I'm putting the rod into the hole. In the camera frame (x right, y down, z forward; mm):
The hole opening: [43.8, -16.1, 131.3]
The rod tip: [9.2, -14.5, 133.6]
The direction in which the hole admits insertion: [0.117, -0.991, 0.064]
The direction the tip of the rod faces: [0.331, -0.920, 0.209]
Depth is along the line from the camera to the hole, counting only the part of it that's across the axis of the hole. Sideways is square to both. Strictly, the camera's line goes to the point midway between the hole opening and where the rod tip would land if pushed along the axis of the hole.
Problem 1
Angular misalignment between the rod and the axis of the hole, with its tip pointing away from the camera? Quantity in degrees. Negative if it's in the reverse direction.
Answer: 11
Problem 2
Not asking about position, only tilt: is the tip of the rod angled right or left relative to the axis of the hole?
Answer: Right
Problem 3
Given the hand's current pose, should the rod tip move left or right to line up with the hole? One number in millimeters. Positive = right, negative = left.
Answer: 34.1
